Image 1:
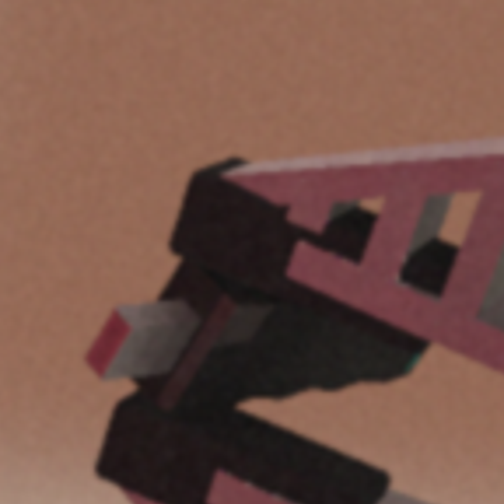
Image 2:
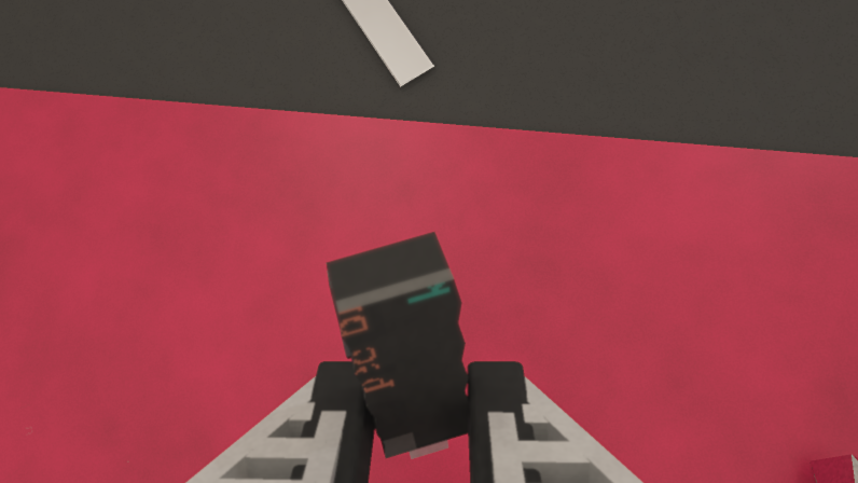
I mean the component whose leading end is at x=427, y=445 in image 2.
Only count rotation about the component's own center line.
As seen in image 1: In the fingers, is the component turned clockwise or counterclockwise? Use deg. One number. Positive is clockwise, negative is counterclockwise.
+17

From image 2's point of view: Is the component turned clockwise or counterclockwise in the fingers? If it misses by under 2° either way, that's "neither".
Counterclockwise

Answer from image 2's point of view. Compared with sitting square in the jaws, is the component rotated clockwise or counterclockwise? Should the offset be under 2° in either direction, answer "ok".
Counterclockwise
